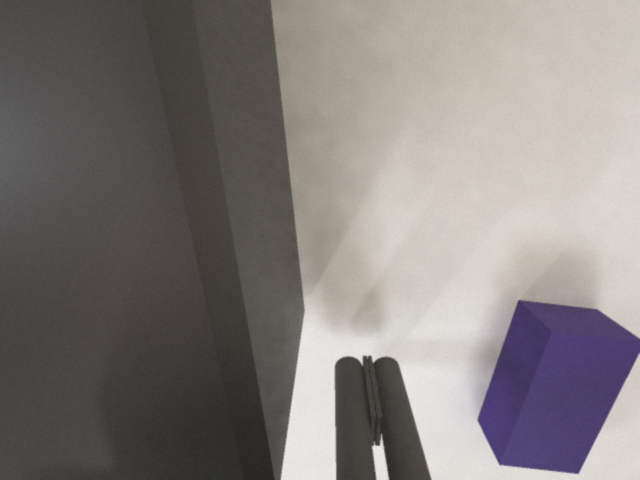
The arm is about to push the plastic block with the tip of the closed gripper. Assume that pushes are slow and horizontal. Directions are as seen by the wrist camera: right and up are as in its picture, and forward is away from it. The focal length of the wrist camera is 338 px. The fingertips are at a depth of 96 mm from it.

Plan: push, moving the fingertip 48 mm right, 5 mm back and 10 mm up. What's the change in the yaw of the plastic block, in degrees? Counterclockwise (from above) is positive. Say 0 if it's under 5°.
-28

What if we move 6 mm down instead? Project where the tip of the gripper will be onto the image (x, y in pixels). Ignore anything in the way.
[366, 388]

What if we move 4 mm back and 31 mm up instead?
[368, 259]
